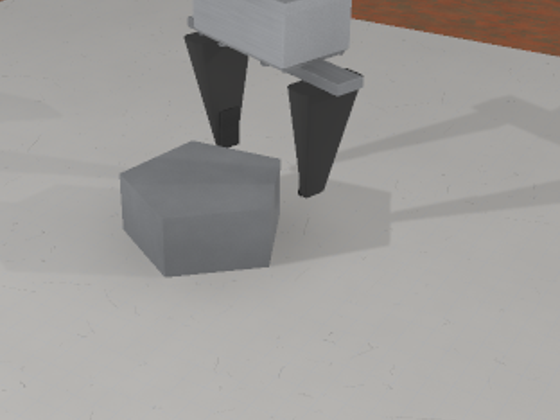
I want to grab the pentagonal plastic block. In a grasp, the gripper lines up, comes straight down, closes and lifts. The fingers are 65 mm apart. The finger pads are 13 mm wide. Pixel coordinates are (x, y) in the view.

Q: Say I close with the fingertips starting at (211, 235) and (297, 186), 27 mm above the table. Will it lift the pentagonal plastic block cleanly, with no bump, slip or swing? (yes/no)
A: no
